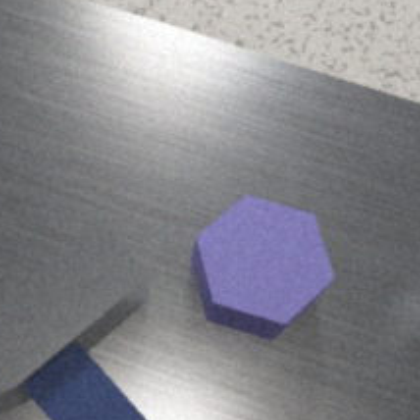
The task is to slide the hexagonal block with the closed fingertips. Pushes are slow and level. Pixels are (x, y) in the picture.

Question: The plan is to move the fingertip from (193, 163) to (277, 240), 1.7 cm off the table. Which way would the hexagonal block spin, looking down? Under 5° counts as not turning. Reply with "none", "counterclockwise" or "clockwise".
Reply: clockwise
